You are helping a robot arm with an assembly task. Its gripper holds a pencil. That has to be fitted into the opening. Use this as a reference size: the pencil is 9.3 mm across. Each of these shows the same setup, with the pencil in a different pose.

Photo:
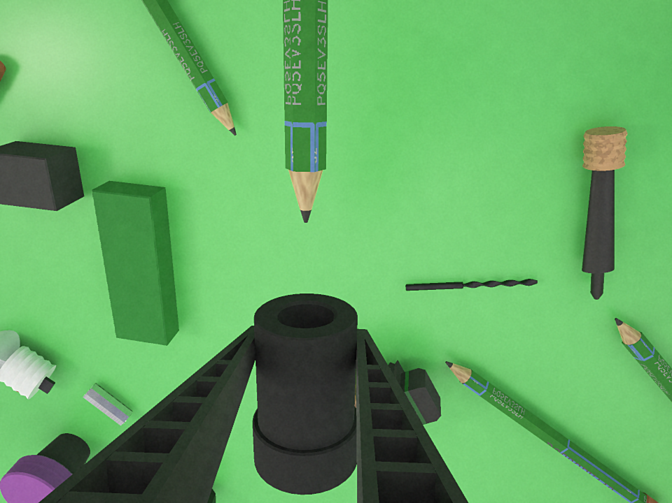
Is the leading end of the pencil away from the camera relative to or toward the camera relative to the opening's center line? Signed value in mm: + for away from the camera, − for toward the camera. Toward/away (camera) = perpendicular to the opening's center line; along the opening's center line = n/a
0.0

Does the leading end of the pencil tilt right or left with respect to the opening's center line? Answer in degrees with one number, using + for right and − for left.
0

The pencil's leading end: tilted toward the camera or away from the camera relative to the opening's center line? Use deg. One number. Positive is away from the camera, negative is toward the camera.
0
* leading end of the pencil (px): (305, 222)

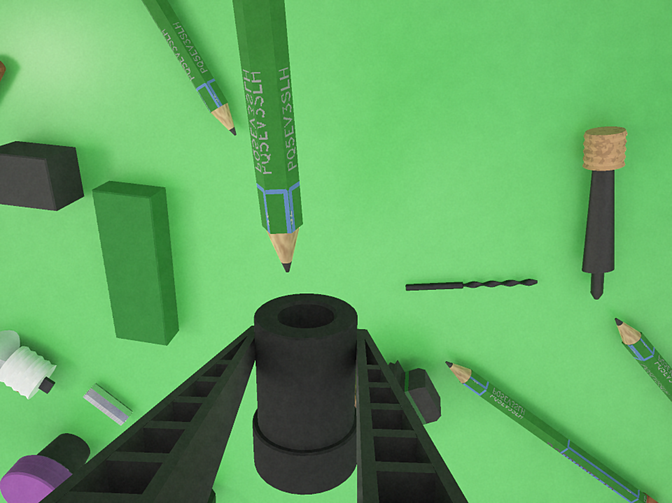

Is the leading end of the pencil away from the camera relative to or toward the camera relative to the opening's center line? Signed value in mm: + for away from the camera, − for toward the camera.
-1.5

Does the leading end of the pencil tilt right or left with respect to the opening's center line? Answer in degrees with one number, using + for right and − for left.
4

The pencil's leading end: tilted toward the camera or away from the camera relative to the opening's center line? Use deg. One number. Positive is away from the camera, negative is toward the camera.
12
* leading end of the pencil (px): (287, 271)

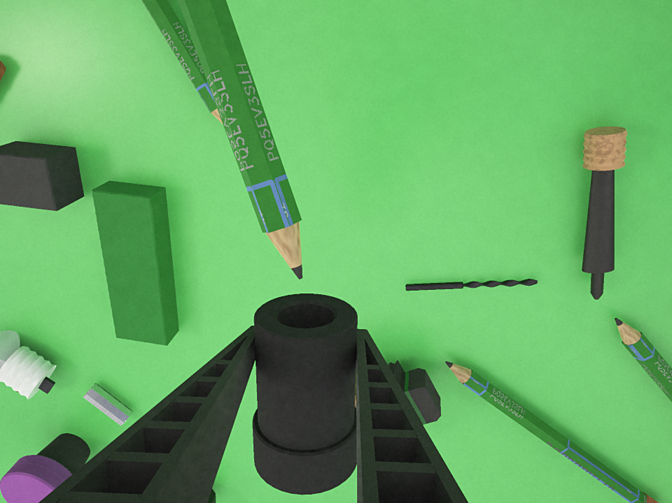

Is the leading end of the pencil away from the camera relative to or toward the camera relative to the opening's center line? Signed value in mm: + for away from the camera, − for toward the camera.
-8.8

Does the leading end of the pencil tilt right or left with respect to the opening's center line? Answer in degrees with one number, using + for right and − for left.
19

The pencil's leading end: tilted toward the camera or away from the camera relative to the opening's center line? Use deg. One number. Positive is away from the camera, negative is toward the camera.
-8
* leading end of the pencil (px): (300, 278)

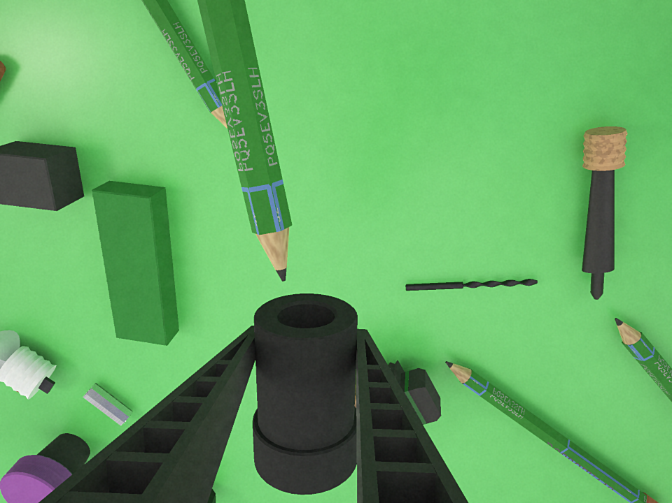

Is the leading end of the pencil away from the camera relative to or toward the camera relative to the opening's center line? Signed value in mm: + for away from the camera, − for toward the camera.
-5.2

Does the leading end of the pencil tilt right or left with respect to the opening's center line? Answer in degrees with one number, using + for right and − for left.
11

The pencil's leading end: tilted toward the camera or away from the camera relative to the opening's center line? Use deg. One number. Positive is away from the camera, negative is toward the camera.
-4
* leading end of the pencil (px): (283, 280)

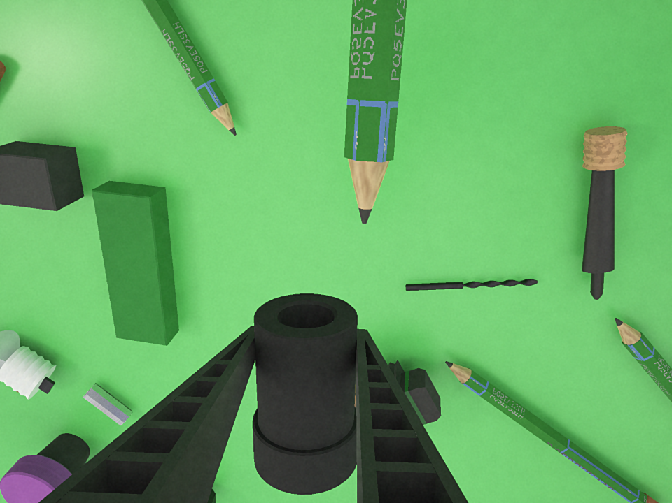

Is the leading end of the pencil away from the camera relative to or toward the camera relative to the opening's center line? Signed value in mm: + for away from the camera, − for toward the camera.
-18.8

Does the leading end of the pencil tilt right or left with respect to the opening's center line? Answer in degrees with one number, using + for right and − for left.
-2

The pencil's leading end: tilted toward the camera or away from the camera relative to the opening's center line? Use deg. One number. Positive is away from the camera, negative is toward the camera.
0
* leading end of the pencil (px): (364, 223)

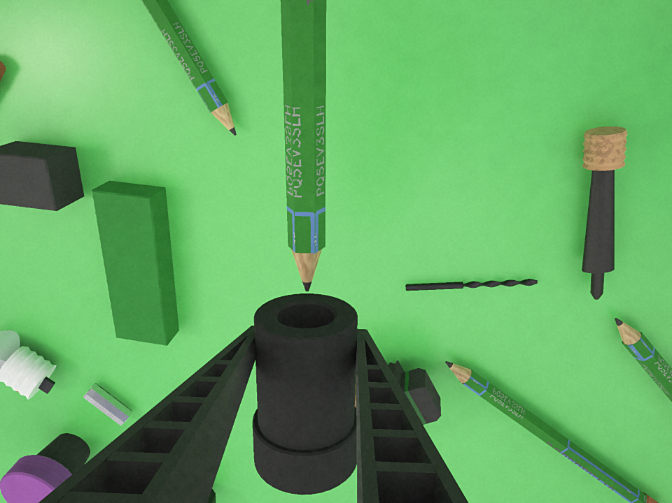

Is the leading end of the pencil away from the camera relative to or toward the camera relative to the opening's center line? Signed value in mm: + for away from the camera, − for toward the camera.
5.4

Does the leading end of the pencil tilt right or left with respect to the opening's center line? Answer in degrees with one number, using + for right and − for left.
1

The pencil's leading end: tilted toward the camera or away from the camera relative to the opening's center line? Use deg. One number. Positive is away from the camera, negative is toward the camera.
6
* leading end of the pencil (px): (307, 290)
